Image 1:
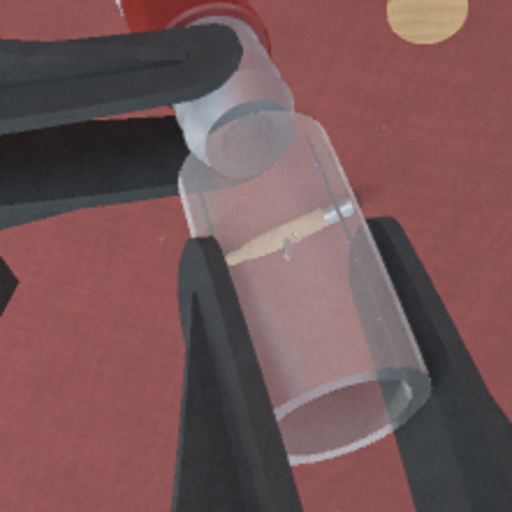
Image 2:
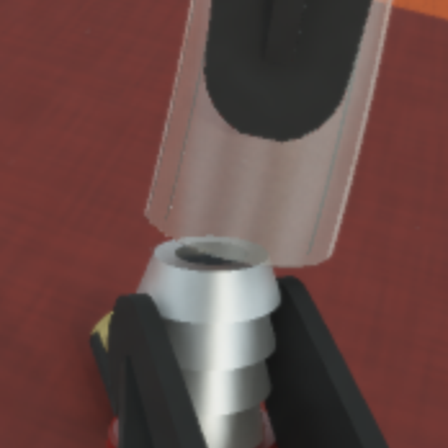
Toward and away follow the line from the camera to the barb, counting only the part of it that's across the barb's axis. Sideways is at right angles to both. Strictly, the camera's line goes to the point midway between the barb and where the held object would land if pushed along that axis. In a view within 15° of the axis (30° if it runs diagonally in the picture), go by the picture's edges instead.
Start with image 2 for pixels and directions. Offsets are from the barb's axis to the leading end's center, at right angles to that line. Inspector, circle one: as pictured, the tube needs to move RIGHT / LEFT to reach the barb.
Left

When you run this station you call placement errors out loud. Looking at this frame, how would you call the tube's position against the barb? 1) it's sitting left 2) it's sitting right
2

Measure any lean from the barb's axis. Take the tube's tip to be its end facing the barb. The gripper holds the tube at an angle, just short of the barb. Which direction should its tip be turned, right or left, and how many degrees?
Right, 11 degrees

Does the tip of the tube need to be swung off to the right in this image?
Yes.
